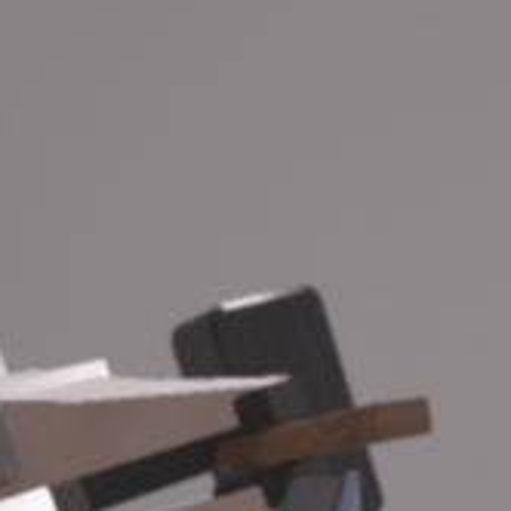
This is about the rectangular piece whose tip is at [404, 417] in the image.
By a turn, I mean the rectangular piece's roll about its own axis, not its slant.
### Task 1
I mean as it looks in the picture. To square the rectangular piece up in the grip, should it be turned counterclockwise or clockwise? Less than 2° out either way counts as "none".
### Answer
Counterclockwise

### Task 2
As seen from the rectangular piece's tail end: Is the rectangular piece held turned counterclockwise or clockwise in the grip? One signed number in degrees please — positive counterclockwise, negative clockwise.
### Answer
11

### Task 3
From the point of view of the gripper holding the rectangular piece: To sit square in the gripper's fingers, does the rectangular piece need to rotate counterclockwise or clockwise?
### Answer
Clockwise
